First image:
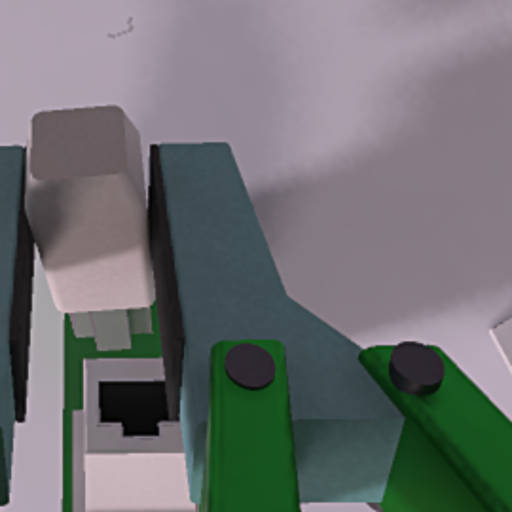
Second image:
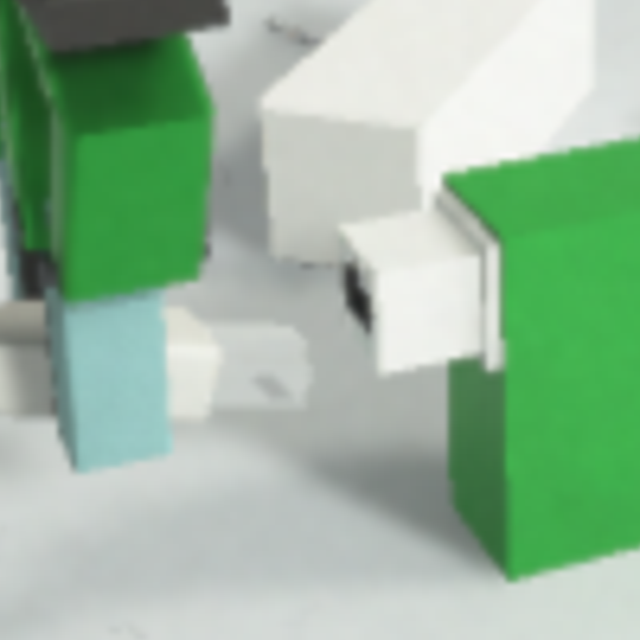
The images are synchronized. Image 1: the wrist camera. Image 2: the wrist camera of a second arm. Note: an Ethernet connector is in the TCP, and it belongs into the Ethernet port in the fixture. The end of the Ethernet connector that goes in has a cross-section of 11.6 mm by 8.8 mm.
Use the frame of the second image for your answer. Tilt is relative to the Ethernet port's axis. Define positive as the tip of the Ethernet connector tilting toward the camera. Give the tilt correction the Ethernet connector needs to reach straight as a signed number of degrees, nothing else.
14.3

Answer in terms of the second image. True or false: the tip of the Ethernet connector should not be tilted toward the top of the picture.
False

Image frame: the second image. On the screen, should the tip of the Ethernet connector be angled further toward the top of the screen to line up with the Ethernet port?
Yes

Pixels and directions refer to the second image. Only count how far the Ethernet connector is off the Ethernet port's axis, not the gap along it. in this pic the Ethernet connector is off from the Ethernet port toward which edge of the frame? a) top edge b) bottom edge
b

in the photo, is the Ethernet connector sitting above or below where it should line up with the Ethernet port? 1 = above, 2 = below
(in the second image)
2

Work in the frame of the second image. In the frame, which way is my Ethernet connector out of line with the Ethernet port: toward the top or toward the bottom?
bottom
